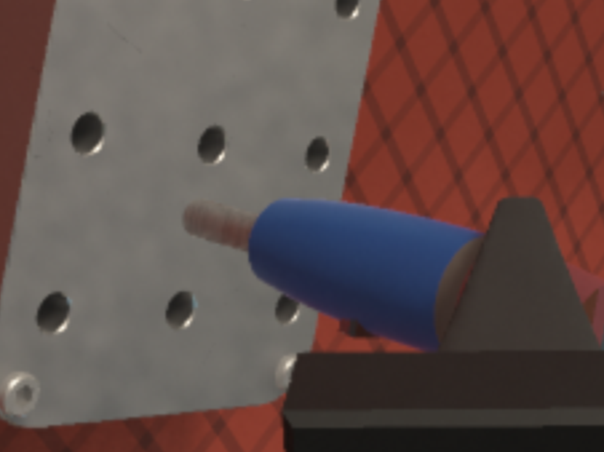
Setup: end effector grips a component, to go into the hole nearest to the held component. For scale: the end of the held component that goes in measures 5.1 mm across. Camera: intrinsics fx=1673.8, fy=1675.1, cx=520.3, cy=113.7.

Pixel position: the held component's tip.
[196, 216]
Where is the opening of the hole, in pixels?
[88, 133]
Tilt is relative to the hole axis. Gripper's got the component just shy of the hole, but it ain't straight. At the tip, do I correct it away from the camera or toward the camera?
Toward
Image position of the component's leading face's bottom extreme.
[191, 235]
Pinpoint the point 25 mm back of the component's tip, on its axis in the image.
[330, 255]
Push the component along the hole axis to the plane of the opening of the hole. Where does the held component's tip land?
[77, 181]
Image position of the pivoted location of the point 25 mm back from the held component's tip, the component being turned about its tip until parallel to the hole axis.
[342, 260]
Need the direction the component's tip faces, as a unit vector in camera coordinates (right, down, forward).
[-0.77, -0.15, 0.62]
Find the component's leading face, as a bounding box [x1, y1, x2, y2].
[181, 198, 211, 235]
